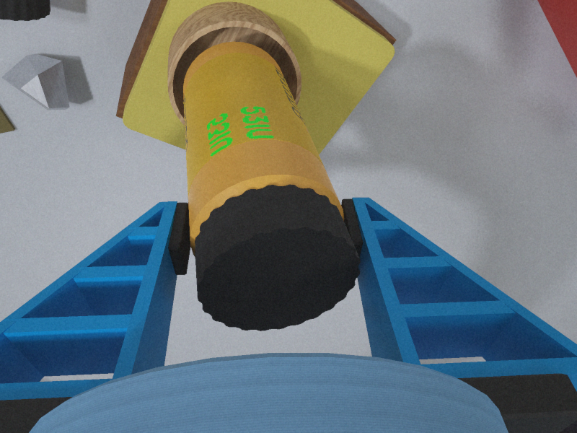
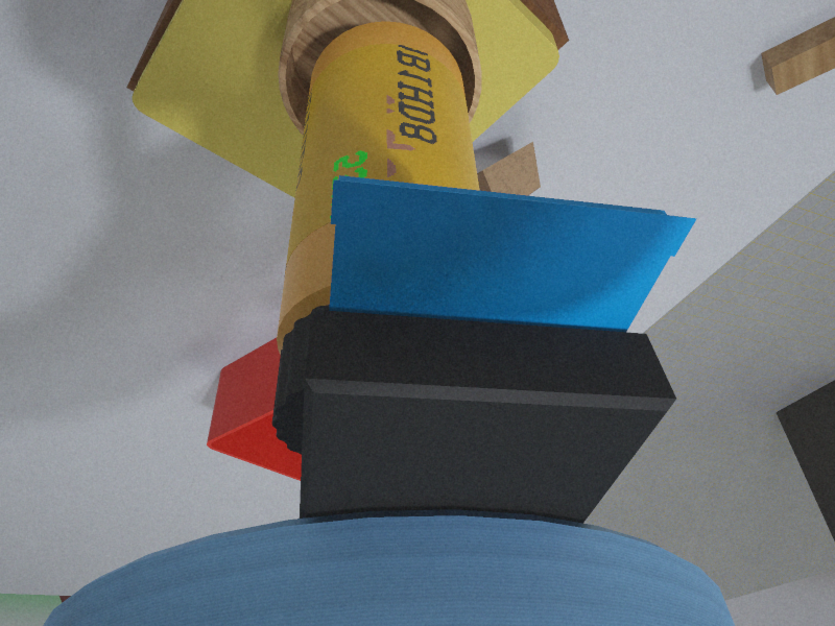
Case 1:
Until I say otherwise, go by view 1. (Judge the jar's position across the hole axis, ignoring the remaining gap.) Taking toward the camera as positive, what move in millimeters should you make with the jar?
-1.5 mm

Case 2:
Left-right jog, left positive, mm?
-0.7 mm
